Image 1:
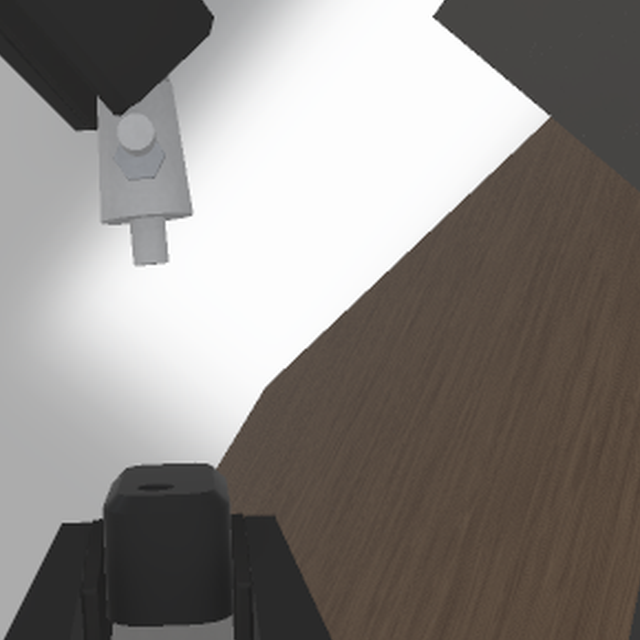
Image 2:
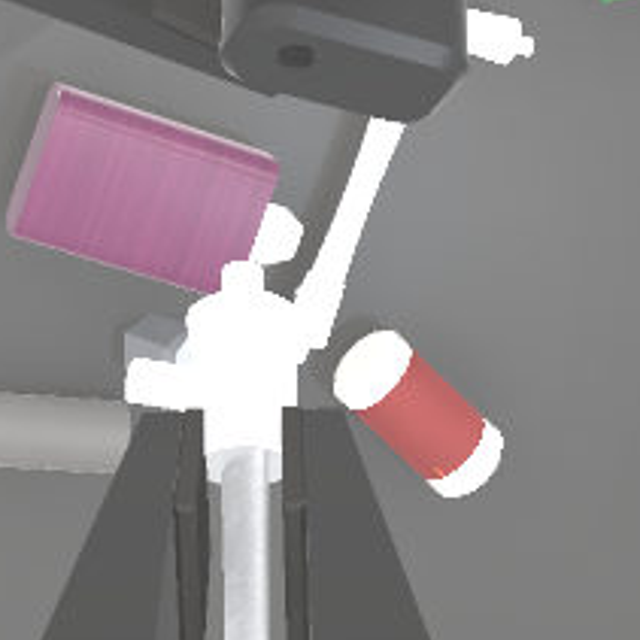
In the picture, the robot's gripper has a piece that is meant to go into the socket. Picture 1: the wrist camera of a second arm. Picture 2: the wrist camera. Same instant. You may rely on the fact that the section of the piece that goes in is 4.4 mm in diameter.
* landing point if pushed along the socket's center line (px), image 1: (160, 494)
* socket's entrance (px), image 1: (155, 487)
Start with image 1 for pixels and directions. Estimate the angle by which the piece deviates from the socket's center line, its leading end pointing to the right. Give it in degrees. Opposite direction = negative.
+3
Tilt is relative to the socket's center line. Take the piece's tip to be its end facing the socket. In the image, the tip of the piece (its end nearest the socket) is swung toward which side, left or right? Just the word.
right
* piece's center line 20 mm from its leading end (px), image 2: (244, 448)
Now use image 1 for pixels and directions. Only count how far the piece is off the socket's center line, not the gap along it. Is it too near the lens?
Yes
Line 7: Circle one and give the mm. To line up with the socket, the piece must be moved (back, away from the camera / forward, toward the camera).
Back, away from the camera, 5 mm
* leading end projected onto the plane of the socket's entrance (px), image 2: (253, 50)
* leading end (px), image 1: (151, 264)
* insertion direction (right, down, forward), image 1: [0.04, 1.00, 0.04]
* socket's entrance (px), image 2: (295, 57)
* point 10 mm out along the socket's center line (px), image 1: (152, 410)
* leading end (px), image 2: (242, 271)
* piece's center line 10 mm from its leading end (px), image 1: (143, 183)
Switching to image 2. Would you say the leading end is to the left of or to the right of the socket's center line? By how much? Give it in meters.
left, 0.005 m
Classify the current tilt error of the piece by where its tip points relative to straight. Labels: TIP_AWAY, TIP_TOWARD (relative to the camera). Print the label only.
TIP_AWAY
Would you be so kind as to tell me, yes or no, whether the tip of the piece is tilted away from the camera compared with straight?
Yes
